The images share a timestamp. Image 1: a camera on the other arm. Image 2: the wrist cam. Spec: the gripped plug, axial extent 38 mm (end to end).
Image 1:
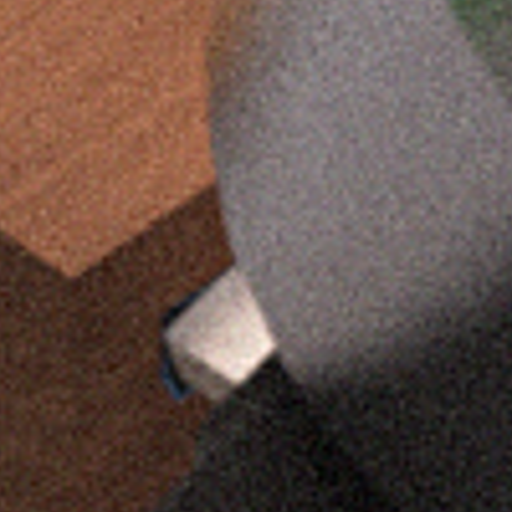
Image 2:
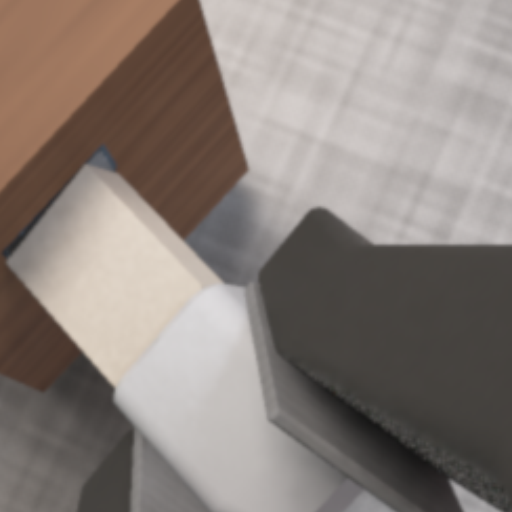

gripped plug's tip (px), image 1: (228, 323)
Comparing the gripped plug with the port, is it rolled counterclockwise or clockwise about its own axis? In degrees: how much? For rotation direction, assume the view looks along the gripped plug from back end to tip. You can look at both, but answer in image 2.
counterclockwise, 17.1 deg
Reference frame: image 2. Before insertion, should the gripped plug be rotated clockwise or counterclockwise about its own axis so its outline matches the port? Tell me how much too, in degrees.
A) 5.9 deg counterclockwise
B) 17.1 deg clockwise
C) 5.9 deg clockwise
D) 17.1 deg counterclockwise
B
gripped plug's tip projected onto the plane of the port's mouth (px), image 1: (218, 316)
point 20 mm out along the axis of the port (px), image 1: (387, 438)
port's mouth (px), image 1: (217, 324)
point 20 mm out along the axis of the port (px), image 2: (211, 347)
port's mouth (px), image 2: (65, 213)
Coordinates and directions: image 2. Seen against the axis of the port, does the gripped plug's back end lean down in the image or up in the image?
down
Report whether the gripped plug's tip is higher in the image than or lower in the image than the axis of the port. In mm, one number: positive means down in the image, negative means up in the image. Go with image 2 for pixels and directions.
0
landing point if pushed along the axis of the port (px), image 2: (63, 210)
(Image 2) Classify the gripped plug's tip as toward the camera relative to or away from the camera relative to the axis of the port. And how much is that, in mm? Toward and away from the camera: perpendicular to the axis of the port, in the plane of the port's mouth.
toward, 1 mm
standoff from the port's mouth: 1 mm
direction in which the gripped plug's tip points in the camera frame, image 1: [-0.59, -0.48, 0.64]
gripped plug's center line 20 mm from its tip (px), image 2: (202, 359)
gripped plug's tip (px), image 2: (72, 218)
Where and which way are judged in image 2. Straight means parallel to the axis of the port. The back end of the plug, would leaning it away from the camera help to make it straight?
Yes
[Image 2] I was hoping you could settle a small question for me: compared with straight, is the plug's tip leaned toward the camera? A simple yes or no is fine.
No
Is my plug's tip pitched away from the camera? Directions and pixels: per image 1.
Yes.
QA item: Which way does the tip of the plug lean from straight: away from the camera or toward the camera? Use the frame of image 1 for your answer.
The tip leans 9.9° away from the camera.
